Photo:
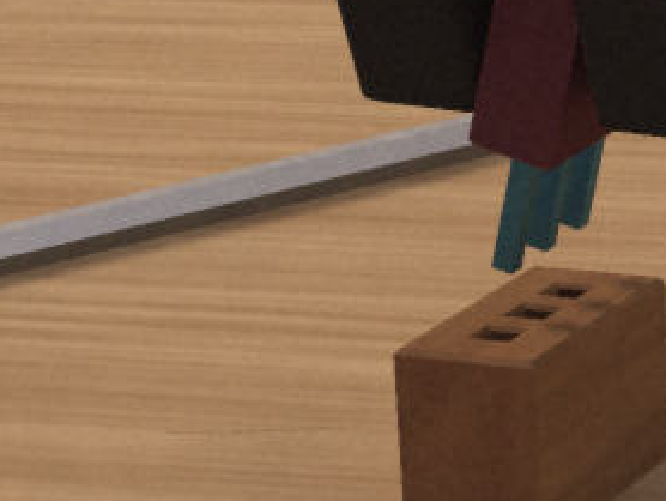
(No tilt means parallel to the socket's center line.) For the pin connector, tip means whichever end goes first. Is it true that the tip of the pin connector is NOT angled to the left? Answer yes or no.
no

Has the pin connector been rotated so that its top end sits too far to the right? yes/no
yes

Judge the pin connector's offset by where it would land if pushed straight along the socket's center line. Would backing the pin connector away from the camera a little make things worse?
Yes

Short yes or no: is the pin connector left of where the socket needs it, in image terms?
No

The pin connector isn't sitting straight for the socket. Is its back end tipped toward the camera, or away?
Toward

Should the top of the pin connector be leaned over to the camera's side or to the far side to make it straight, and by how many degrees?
To the far side, 8.4 degrees.
